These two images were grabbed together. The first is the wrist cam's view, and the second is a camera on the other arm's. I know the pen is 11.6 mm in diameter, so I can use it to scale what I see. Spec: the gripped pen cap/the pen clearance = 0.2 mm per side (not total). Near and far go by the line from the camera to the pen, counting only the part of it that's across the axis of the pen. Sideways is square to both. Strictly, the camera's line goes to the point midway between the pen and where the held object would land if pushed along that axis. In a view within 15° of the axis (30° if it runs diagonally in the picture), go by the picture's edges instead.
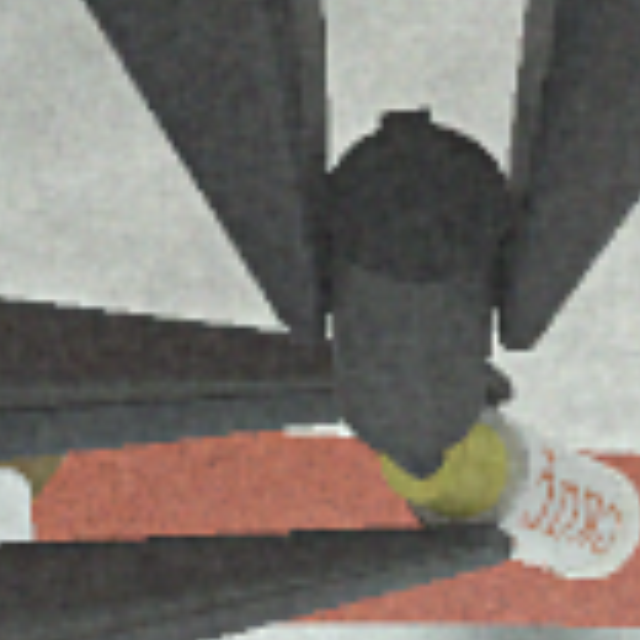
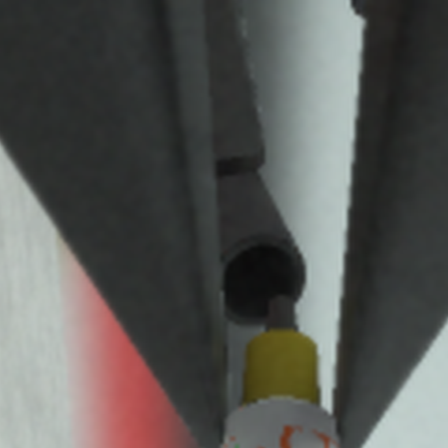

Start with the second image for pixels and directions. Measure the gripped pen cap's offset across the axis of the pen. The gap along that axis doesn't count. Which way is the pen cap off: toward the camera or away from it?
Away from the camera, 5 mm.
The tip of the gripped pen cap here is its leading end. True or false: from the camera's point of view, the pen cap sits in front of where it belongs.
False
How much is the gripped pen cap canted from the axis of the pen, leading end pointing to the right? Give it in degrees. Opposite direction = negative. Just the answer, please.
+15
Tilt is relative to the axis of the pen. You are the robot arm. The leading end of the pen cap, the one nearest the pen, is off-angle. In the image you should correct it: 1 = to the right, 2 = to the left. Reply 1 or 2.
2
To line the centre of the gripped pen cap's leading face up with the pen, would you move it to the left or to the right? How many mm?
Right, 3 mm
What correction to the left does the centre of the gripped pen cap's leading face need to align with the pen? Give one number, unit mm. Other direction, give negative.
-3
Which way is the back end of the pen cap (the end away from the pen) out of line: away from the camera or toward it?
Away from the camera
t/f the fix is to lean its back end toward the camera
true
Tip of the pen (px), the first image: (393, 440)
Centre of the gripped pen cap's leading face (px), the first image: (410, 391)
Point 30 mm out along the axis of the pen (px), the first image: (252, 381)
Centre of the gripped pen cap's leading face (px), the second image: (259, 283)
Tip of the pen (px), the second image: (282, 302)
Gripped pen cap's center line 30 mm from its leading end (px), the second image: (216, 190)
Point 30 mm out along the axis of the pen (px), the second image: (283, 126)
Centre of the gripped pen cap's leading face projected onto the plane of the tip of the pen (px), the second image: (258, 321)
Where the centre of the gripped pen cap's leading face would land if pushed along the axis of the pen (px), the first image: (435, 403)
